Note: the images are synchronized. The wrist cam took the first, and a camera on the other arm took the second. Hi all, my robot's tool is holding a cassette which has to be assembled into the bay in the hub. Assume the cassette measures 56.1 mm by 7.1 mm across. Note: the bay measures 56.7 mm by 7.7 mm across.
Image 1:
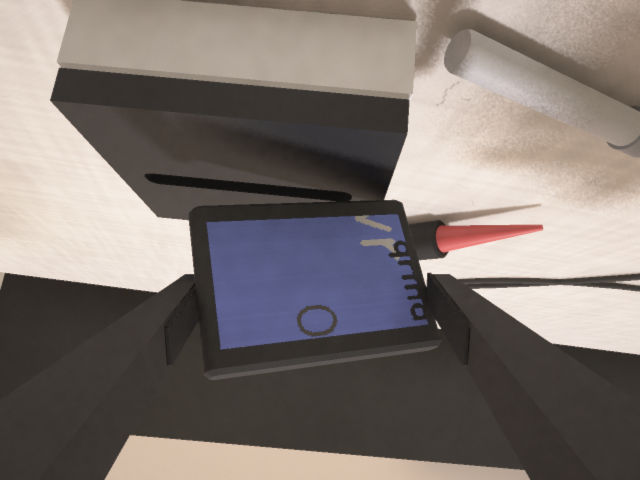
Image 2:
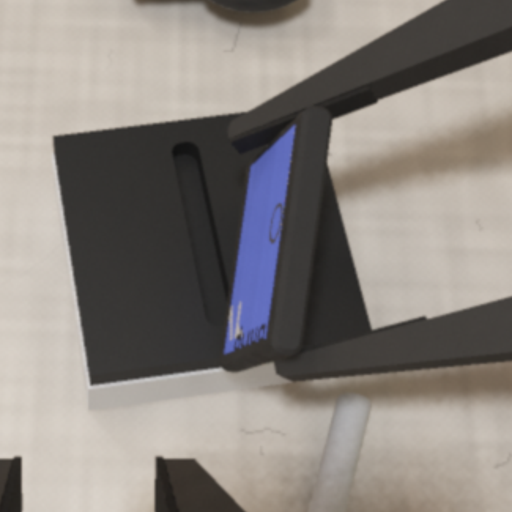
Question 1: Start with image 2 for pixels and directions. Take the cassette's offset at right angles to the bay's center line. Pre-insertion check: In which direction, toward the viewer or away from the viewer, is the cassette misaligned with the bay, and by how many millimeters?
Toward the viewer, 11.0 mm
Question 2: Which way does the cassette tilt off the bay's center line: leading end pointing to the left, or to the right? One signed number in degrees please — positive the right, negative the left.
-13.4
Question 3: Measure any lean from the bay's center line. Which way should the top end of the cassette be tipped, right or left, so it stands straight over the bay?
It should be tipped left.
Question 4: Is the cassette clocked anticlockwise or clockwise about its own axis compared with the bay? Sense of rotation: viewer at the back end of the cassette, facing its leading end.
Clockwise
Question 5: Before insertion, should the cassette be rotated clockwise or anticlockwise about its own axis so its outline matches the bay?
Anticlockwise
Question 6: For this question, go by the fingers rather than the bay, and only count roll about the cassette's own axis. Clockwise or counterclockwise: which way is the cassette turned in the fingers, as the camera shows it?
clockwise
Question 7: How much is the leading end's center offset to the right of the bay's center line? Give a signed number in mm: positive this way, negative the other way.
13.2
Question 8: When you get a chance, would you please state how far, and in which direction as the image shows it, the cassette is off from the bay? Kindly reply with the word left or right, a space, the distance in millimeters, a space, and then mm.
right 13.2 mm
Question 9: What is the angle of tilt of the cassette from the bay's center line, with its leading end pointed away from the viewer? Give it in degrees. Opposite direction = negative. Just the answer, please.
12.1
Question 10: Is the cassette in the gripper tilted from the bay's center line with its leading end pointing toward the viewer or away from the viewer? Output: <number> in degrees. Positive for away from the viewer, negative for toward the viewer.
12.1
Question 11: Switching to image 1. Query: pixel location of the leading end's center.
(301, 207)
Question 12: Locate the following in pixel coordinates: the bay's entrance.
(248, 187)
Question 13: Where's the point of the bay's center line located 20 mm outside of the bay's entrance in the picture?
(237, 258)
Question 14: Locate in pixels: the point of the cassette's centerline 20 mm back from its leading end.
(315, 280)
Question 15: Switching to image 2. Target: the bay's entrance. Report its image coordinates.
(202, 230)
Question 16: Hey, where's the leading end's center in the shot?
(244, 266)
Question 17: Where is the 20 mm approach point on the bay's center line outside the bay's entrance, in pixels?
(211, 190)
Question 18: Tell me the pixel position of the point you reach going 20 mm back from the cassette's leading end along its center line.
(272, 248)
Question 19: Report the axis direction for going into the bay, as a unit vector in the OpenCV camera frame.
[0.00, 0.33, 0.94]
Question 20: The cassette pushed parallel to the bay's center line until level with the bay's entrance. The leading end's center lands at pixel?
(240, 278)
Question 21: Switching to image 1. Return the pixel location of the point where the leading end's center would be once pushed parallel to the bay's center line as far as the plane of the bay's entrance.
(304, 182)
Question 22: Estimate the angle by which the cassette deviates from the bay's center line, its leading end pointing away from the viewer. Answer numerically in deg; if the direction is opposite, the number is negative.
9.6
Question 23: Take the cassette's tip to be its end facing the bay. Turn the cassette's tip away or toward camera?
toward
